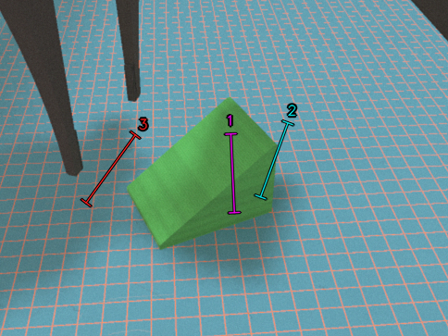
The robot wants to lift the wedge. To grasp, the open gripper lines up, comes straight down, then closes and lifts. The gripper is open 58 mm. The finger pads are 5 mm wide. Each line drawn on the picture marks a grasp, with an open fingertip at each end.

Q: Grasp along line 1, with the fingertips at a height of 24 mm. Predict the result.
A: A finger hits the wedge on the way in.
